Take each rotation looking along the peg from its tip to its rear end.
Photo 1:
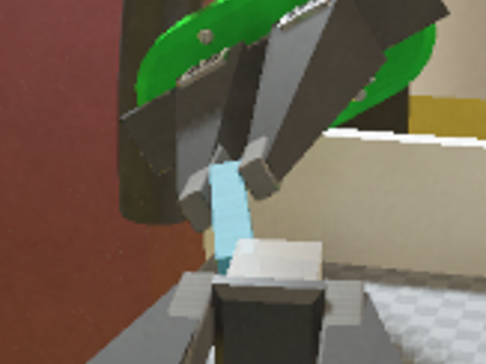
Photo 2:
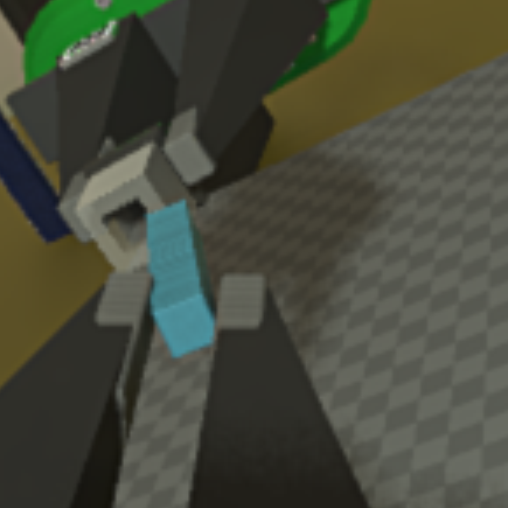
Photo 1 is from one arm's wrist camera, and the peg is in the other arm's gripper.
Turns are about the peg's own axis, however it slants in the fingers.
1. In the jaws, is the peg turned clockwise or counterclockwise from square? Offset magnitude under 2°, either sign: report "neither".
clockwise
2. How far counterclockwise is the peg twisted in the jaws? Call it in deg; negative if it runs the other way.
-22
